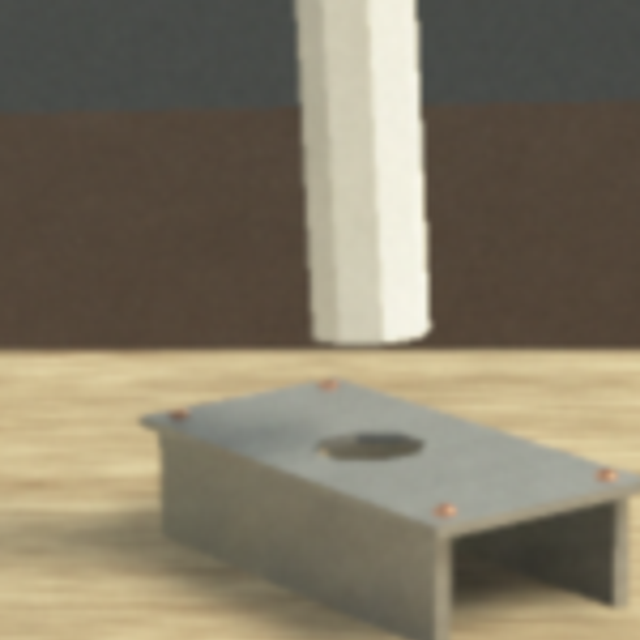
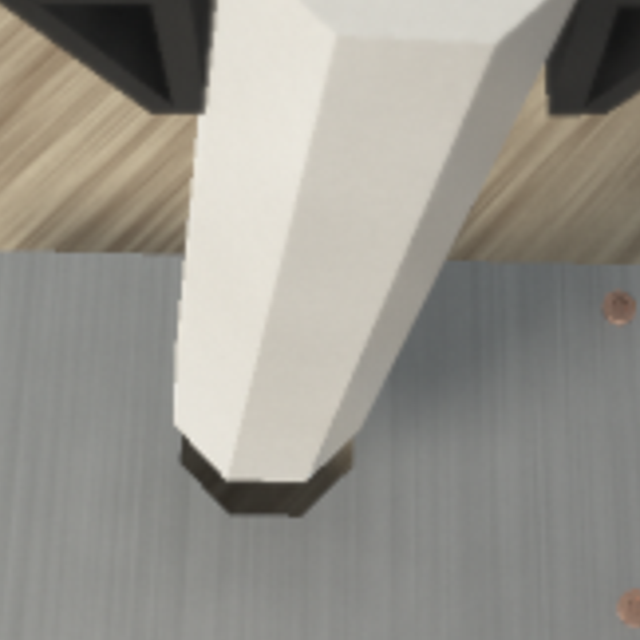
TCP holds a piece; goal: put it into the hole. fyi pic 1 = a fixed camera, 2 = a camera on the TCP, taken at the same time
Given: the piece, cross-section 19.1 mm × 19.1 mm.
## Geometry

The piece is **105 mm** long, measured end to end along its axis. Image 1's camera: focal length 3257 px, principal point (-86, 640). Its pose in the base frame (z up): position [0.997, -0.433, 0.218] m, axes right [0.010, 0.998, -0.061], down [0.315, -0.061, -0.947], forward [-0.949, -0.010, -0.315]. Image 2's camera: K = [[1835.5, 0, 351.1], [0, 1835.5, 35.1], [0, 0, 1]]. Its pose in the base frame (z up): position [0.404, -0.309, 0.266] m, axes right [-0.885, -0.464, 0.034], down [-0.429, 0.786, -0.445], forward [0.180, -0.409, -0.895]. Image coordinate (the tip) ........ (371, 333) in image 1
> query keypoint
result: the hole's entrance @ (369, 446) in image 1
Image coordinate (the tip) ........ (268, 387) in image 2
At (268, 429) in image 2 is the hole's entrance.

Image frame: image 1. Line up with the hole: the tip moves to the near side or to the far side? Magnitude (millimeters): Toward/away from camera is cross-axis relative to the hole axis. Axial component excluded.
0.7 mm to the near side
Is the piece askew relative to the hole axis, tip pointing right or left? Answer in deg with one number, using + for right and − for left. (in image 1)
+2
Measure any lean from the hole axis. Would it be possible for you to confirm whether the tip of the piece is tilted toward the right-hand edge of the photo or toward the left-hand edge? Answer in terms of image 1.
It is tilted toward the right-hand edge.
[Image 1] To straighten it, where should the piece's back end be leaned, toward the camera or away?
It should be leaned toward the camera.
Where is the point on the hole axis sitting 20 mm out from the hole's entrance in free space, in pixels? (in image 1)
(367, 338)
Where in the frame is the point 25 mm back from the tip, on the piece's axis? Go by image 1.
(364, 193)
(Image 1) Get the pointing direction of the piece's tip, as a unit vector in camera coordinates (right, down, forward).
[0.08, 0.97, 0.24]
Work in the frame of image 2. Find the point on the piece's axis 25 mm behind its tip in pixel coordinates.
(288, 316)
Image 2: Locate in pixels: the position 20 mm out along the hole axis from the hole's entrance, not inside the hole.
(266, 379)
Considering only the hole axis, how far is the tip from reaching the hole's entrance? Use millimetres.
20.6 mm
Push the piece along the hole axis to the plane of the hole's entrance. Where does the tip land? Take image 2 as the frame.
(269, 437)
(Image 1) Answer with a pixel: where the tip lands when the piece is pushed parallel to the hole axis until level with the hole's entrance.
(372, 445)
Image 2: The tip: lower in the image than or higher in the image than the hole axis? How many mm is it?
0.9 mm lower
